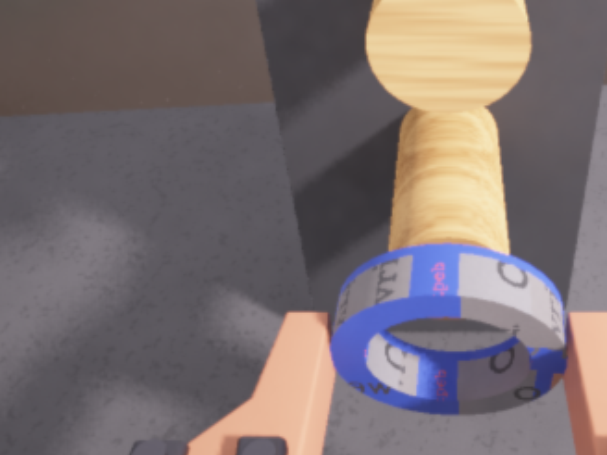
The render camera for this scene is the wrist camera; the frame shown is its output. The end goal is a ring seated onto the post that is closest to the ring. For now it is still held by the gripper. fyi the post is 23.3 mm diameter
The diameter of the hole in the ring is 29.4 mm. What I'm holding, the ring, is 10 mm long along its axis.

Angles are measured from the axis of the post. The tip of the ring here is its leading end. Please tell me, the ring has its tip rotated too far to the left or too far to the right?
Too far to the right.
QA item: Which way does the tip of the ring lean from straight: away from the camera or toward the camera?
The tip leans 5.5° toward the camera.
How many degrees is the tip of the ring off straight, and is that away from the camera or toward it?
5.5°, toward the camera
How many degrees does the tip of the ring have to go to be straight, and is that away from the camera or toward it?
5.5°, away from the camera
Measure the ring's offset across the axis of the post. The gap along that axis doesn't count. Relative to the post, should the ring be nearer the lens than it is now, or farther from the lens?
Nearer
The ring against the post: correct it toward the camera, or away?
toward the camera
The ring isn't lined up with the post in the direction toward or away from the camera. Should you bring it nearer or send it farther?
Nearer
